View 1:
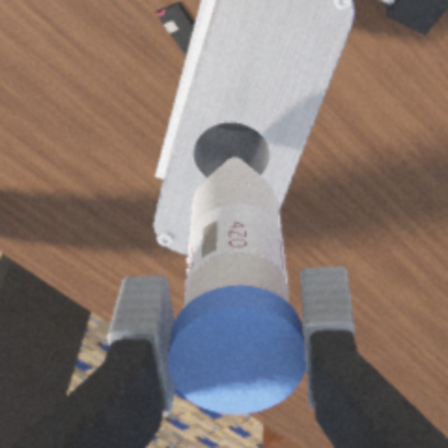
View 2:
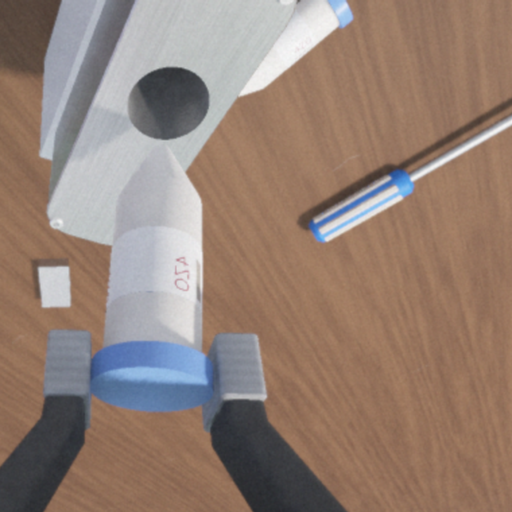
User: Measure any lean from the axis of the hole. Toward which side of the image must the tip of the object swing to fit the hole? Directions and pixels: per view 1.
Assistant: Right

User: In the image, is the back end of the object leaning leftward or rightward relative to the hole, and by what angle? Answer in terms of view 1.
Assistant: Rightward, 3°

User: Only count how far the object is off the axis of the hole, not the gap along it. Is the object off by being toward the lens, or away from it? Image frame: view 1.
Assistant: Toward the lens, 6 mm.

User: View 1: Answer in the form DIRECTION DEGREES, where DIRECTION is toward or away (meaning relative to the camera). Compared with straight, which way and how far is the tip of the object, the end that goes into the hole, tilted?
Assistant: away 4

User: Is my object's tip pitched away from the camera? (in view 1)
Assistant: Yes.

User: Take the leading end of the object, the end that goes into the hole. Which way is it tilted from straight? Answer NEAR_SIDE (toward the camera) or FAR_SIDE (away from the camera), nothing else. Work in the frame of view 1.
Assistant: FAR_SIDE

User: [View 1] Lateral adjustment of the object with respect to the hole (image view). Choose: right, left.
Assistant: Left

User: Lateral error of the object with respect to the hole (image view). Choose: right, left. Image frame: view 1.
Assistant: Right
